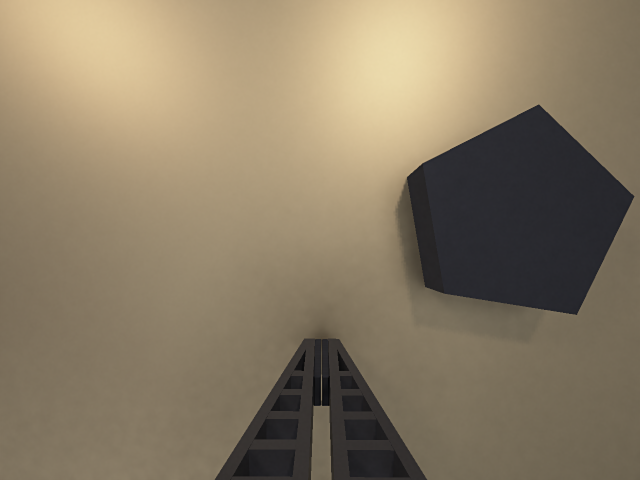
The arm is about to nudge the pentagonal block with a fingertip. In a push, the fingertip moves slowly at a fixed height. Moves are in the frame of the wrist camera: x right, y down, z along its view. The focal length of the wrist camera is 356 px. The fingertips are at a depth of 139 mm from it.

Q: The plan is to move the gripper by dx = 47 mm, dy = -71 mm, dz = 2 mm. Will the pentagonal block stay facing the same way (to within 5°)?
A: No.

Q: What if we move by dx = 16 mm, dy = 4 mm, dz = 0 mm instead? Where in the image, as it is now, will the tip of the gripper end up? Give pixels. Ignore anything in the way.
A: [361, 360]
